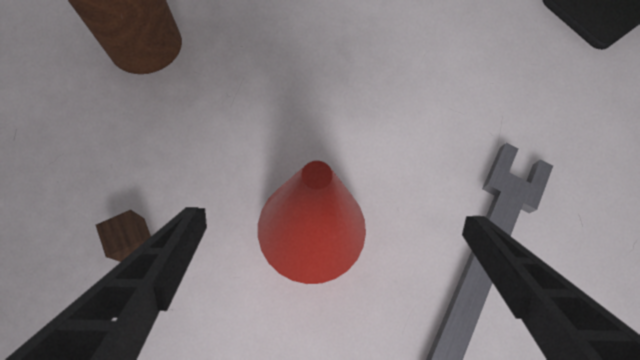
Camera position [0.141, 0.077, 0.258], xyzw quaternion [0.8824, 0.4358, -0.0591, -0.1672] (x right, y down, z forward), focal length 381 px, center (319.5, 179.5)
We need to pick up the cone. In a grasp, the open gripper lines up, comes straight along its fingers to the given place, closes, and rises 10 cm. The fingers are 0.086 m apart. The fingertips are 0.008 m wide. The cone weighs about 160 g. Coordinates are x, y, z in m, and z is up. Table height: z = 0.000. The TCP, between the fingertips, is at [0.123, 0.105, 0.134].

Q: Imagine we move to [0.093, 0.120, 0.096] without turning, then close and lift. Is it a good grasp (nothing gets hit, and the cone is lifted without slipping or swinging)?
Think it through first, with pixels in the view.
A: Open fingertips: [221, 168] and [409, 175]
Their height above the table: 0.096 m
Way in: clear.
The fingers overlap it by 0.012 m from their tips.
Width at the pads: 0.018 m
Once gripped, the pads press on it about 20° from head-on.
Weight: about 160 g
Center of mass: [313, 216]
The pads can hold that.
Answer: Yes.

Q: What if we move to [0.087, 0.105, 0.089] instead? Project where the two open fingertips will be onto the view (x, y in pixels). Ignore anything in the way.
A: [188, 183] and [372, 189]

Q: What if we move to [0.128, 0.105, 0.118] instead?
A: [225, 241] and [457, 247]
